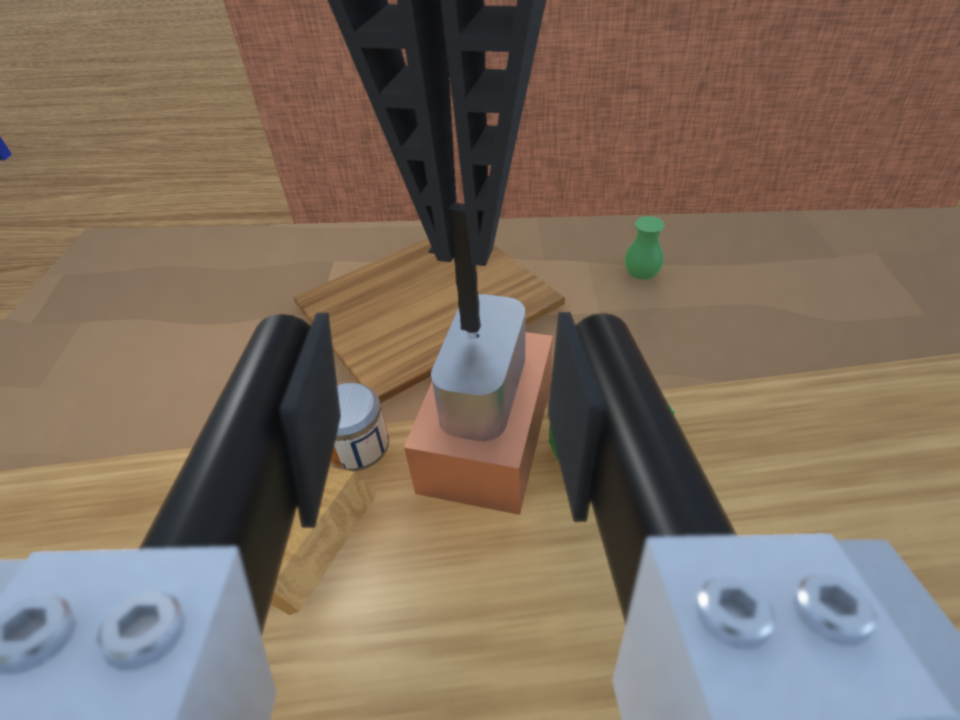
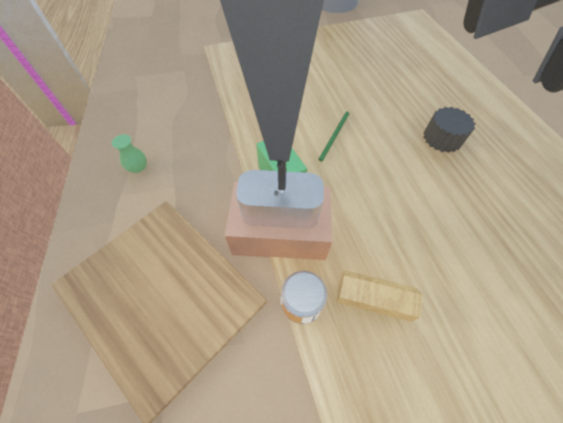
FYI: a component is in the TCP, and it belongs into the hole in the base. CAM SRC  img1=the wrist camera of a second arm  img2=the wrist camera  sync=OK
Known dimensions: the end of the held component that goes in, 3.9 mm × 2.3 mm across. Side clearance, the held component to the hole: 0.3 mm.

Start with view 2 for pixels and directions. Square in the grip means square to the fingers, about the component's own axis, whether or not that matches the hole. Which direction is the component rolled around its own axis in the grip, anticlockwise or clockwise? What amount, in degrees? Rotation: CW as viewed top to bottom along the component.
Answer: Hard to tell from this view: somewhere between 30 degrees clockwise and 1 degree anticlockwise. A closer look or another angle would help.

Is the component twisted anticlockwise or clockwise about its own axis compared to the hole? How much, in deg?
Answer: Hard to tell from this view: probably between 23 degrees clockwise and 9 degrees anticlockwise. A closer look or another angle would help.

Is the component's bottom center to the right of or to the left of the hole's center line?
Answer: right

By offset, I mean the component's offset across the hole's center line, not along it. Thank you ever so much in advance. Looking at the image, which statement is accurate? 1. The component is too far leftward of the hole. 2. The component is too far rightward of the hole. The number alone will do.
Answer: 2
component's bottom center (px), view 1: (471, 337)
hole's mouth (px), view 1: (473, 335)
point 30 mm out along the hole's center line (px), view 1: (467, 268)
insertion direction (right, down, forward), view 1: [0.06, 0.71, 0.70]
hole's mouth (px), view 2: (276, 192)
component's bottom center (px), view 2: (282, 190)
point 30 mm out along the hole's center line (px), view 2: (275, 158)
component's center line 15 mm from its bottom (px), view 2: (282, 174)
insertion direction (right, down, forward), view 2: [0.00, 0.51, 0.86]
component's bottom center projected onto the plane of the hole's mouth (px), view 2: (282, 192)
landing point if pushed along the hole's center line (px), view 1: (472, 341)
